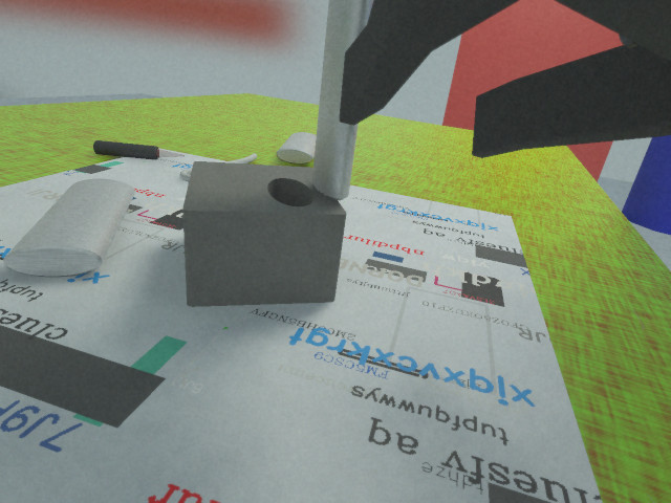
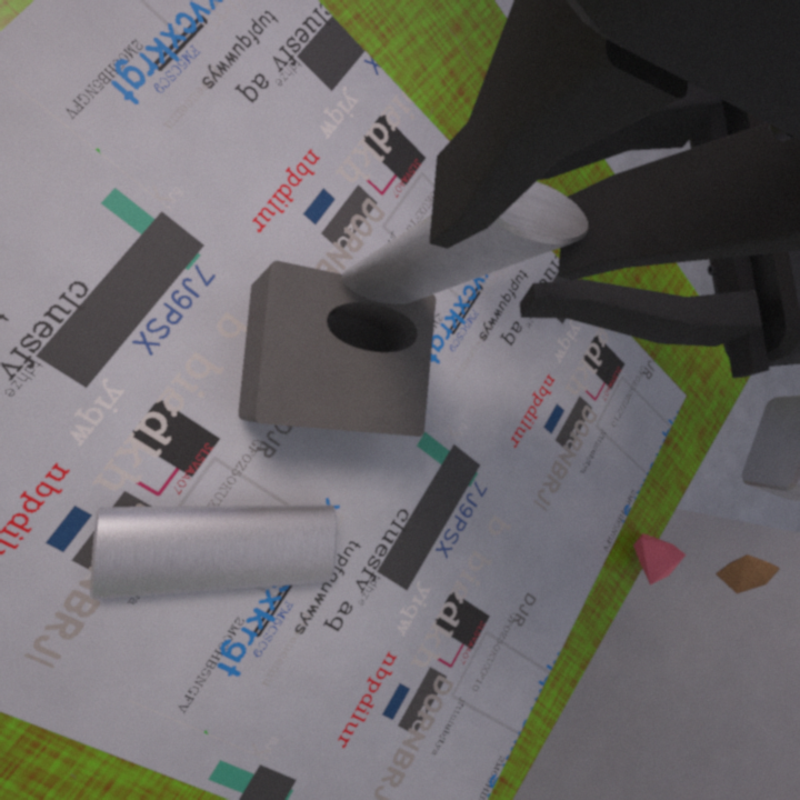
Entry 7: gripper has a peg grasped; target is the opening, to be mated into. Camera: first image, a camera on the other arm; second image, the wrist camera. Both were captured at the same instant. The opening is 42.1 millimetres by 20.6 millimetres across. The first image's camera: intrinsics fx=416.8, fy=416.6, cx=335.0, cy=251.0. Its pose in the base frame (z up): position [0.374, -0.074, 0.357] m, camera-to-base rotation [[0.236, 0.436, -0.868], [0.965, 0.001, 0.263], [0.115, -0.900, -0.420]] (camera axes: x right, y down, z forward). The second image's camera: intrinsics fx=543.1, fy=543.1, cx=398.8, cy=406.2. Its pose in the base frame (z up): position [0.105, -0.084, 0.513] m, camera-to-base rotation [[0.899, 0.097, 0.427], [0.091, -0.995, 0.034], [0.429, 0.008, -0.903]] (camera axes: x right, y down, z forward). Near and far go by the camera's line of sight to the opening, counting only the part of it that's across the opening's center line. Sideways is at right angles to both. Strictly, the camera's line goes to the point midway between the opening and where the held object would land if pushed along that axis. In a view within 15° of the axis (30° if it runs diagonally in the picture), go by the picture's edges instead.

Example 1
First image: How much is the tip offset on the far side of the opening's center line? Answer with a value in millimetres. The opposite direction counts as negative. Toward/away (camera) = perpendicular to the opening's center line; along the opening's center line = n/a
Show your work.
The first image: tip at (329, 188), opening at (290, 191)
The second image: tip at (382, 285), opening at (373, 327)
Let g be the gap along the axis, d the offset away from the first image's camera, and s the offset to the right in the first image
s ≈ 17.9 mm
In the first image it looks 2.9 mm out along the axis: 0.95 g + 0.3 d - 0.01 s = 2.9
In the second image it looks 8.9 mm out along the axis: 0.41 g - 0.73 d + 0.55 s = 8.9
Solving: g = 2.4 mm, d = 2.6 mm
Final answer: 2.6
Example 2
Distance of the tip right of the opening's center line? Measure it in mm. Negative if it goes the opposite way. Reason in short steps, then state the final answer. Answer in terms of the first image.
Tip at (329, 188), opening at (290, 191)
Gap along the axis ≈ 2.4 mm
Pushed straight in, it lands at (329, 193)
Its miss has a component of 38.7 px right
Scale that way ≈ 2.16 px/mm
Offset = 38.7 / 2.16 = 17.9 mm
Final answer: 17.9
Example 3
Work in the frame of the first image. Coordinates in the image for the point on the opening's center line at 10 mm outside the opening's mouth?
(292, 169)
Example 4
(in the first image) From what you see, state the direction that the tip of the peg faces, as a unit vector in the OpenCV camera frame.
[-0.11, 0.90, 0.42]
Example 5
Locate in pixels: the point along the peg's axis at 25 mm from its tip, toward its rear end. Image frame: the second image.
(408, 272)
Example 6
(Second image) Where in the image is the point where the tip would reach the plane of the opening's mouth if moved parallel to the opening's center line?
(380, 286)
